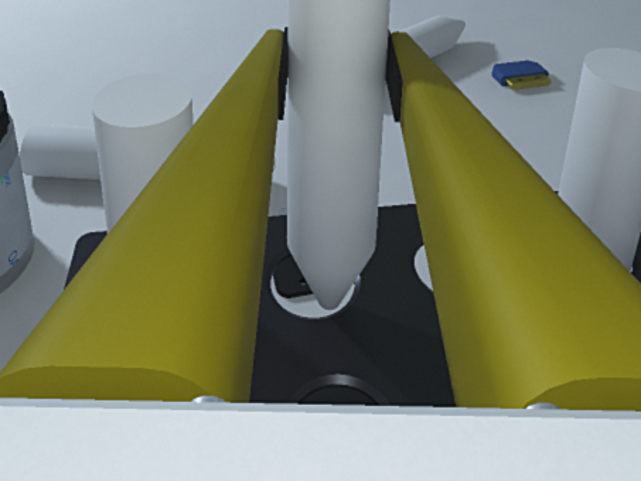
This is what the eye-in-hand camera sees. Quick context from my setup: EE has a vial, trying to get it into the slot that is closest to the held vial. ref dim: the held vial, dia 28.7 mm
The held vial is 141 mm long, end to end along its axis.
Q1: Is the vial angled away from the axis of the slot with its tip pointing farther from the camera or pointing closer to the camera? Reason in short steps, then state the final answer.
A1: If it were straight, the vial would be seen about 41° from end-on
It's seen about 44° from end-on
Its back end leans 44 - 41 = 3° farther from the camera, so its tip points closer to the camera
Answer: closer
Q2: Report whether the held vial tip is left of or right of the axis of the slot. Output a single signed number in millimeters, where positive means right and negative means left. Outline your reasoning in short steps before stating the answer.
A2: Tip at (329, 301), slot at (312, 278)
Gap along the axis ≈ 1.6 mm
Pushed straight in, it lands at (329, 304)
Its miss has a component of 17.4 px right
Scale that way ≈ 2.91 px/mm
Offset = 17.4 / 2.91 = 6.0 mm
Answer: 6.0
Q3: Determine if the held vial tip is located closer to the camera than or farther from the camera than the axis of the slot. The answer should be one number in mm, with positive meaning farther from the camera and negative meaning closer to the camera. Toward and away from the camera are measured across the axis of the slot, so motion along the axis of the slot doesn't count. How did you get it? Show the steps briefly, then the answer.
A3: Tip at (329, 301), slot at (312, 278)
Gap along the axis ≈ 1.6 mm
Pushed straight in, it lands at (329, 304)
Its miss has a component of 25.8 px closer to the camera
Scale that way ≈ 2.43 px/mm
Offset = 25.8 / 2.43 = 10.6 mm
Answer: -10.6
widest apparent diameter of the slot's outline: 84 px
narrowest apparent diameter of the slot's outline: 68 px
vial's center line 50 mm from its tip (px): (333, 174)
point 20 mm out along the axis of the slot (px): (313, 233)
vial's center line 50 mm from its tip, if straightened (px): (333, 179)
